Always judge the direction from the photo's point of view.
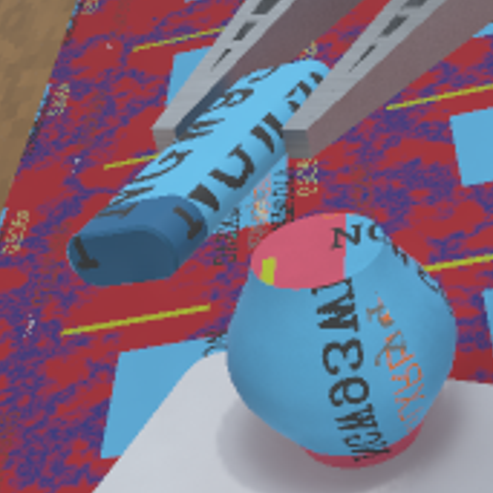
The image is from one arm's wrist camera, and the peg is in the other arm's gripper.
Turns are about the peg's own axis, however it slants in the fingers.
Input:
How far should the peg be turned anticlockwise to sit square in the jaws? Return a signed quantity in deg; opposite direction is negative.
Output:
-11
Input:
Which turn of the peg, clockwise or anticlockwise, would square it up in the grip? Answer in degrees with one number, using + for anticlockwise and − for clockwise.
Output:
-11
